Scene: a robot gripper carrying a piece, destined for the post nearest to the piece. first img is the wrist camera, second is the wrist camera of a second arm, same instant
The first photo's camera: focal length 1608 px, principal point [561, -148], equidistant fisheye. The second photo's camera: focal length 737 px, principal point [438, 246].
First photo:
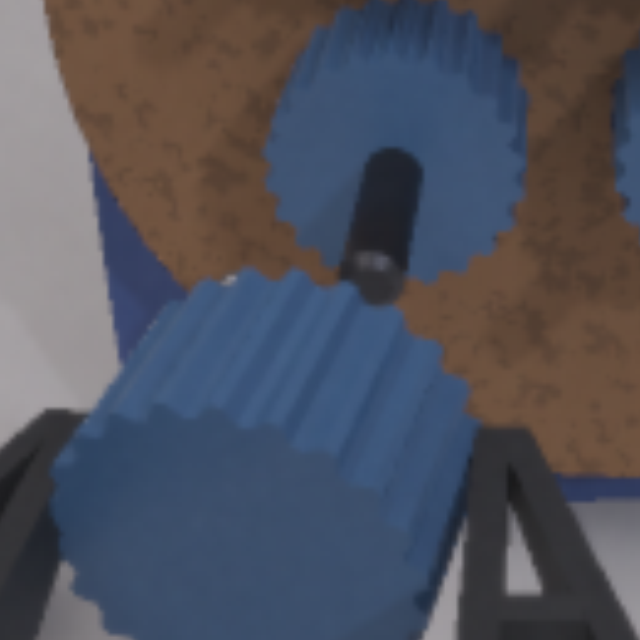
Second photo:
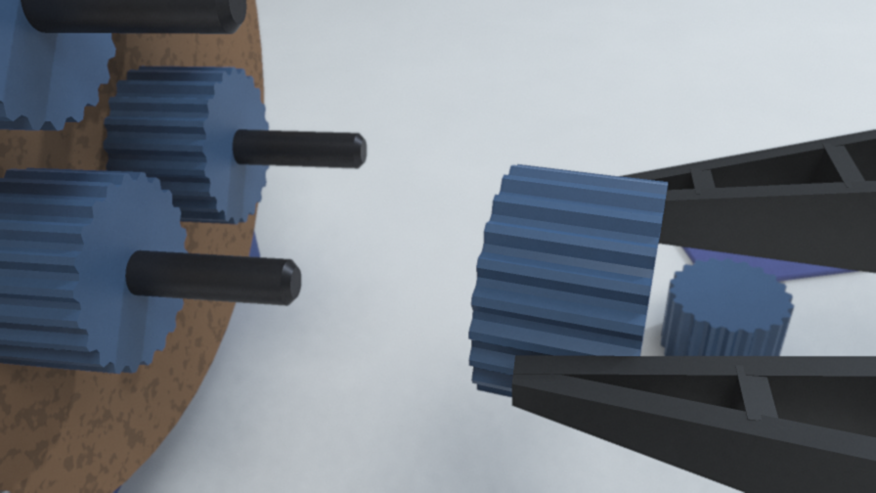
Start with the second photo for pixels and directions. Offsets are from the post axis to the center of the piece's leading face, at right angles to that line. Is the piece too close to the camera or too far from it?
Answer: Too close
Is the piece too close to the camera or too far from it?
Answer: Too close
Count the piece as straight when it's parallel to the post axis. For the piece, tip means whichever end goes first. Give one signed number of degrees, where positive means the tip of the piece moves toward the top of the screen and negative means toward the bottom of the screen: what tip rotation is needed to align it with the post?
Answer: -6
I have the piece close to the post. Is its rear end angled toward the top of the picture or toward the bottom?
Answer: Bottom
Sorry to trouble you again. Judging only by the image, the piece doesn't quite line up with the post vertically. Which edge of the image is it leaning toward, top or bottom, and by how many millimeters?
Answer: Top, 2.9 mm
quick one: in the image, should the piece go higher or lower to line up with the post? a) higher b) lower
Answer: b
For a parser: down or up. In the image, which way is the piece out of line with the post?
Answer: up
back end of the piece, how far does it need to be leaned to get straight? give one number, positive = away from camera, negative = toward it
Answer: +7°
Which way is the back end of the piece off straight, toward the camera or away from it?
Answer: Toward the camera, by 7°.
